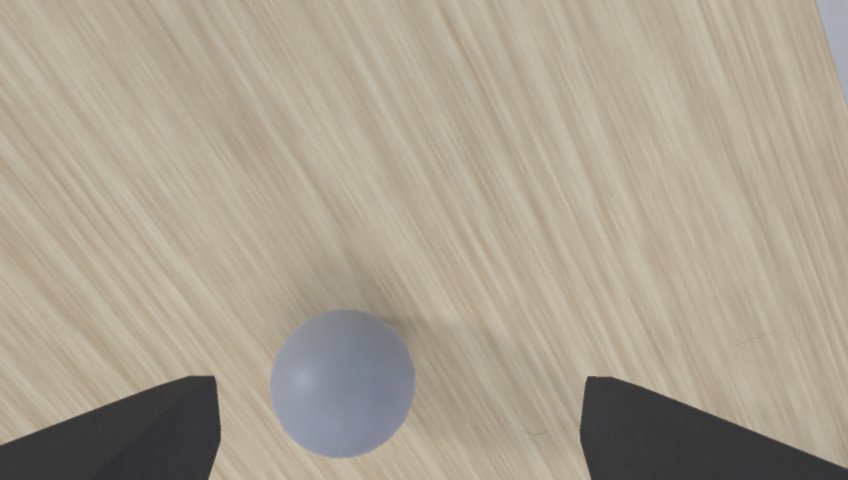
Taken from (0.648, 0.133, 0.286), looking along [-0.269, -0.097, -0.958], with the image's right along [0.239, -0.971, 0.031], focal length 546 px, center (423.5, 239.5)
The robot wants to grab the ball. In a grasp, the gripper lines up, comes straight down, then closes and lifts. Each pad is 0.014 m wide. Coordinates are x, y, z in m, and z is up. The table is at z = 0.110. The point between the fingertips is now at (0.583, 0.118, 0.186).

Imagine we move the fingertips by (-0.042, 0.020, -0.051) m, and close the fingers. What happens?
It's held firmly, and lifts cleanly.

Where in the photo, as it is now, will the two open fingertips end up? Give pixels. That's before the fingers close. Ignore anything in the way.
(190, 412) and (432, 412)

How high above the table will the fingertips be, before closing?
0.025 m

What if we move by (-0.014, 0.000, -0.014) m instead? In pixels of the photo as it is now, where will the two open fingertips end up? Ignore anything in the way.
(230, 422) and (546, 421)

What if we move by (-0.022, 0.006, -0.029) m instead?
(220, 408) and (503, 408)

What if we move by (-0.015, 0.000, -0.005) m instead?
(216, 451) and (555, 450)
